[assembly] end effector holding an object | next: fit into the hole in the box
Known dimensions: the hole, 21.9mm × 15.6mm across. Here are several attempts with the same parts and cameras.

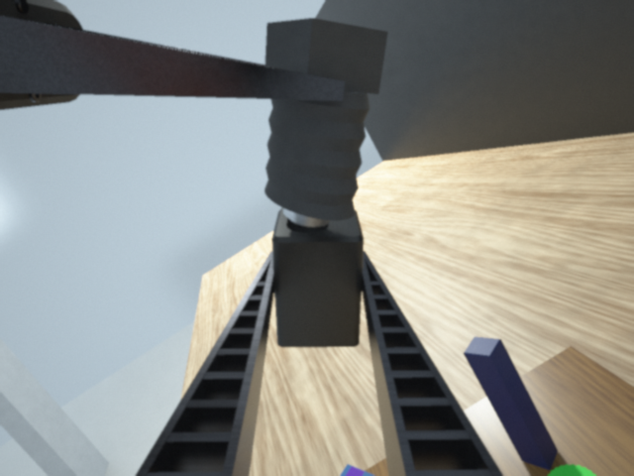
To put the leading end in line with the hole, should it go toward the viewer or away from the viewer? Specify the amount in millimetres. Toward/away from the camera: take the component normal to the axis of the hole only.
3.7 mm away
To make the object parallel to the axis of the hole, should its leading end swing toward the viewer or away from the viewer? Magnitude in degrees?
2° away
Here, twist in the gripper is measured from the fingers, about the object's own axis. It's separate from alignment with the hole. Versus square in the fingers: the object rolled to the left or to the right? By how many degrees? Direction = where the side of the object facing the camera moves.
30° right

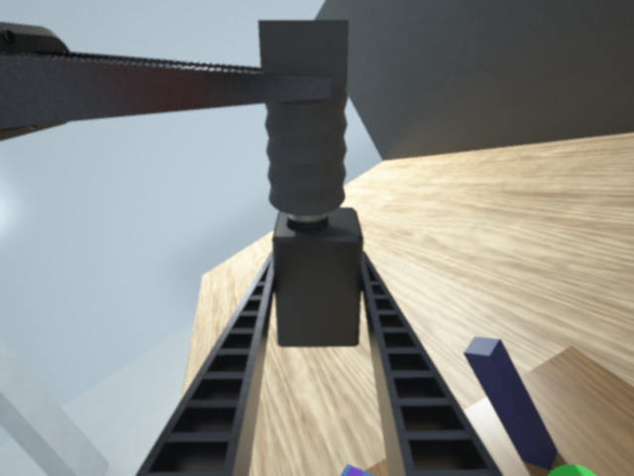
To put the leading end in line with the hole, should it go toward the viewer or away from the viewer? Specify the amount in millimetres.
0.0 mm
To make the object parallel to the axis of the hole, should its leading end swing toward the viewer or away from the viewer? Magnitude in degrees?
0°
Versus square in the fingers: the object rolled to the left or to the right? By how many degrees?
0°
